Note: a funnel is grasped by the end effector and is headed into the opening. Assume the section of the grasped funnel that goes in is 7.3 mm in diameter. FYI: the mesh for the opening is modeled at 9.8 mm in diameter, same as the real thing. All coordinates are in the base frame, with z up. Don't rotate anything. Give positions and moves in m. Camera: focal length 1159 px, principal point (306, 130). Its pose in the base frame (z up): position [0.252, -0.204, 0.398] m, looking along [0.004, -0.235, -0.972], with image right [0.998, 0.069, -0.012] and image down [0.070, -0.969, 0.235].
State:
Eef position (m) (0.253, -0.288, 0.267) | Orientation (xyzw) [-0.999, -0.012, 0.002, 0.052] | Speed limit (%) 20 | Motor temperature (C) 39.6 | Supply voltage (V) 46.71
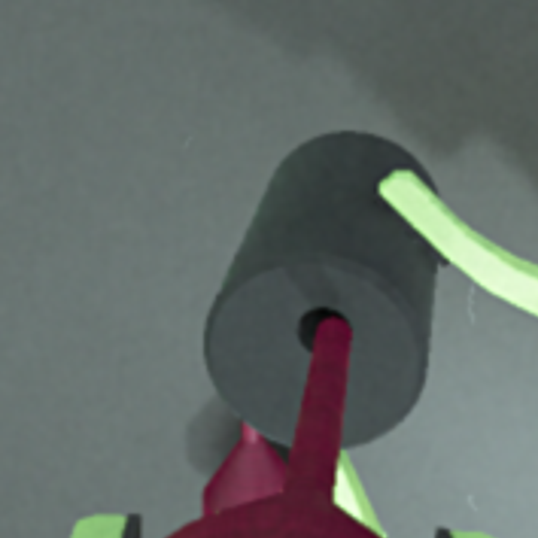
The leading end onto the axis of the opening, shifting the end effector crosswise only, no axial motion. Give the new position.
(0.251, -0.291, 0.266)
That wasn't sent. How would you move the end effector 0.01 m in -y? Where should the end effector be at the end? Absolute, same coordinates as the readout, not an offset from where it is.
(0.253, -0.298, 0.267)
